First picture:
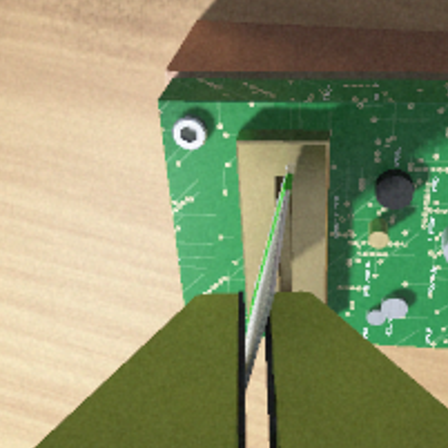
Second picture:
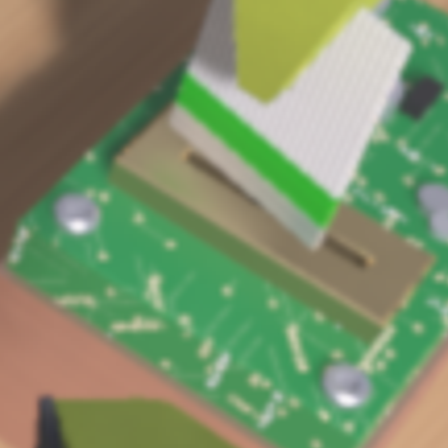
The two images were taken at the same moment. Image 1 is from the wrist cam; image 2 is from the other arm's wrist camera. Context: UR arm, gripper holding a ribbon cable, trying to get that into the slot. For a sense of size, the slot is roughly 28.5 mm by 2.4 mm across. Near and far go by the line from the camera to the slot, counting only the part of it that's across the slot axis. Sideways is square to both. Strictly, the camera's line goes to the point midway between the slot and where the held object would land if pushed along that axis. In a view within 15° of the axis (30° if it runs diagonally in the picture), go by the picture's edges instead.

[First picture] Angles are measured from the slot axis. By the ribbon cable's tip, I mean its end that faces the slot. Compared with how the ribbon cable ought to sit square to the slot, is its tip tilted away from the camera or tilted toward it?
Away from the camera

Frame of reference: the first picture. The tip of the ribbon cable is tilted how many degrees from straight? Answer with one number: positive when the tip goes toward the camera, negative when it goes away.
-2°

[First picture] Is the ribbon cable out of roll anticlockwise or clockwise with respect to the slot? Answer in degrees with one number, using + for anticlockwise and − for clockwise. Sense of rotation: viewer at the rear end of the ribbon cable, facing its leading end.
-15

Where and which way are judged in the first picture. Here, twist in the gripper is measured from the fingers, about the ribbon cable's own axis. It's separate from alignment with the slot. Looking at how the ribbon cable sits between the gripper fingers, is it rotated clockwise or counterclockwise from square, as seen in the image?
Clockwise

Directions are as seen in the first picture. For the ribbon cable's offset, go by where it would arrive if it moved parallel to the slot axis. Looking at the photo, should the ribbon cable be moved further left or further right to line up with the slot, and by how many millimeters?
Further right, 2.5 mm

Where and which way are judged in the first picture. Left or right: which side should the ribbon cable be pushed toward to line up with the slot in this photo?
right

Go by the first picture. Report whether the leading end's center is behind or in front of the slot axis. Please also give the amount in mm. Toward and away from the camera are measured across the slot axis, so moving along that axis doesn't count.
4.5 mm in front

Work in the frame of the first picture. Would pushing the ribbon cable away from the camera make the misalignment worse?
No
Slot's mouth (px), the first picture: x=284, y=246
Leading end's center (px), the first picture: x=273, y=230
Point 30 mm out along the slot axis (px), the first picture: x=262, y=361
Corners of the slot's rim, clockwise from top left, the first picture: x=275, y=177, x=289, y=177, x=292, y=308, x=279, y=307
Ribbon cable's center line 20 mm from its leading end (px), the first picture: x=261, y=298
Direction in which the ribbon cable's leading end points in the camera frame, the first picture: [0.11, -0.52, 0.85]
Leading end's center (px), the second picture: x=241, y=183
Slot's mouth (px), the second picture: x=274, y=206
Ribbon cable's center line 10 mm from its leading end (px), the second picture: x=262, y=131
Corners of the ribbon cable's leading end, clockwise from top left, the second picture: x=168, y=123, x=174, y=120, x=318, y=245, x=312, y=249
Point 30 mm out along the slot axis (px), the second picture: x=344, y=52
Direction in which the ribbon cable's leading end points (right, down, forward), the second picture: [-0.08, 0.65, 0.75]
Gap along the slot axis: 2.4 mm
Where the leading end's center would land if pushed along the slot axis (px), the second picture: x=236, y=194
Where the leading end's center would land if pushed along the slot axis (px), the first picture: x=274, y=223

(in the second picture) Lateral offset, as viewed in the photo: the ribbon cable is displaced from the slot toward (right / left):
Left

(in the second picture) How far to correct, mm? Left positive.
-5.2 mm
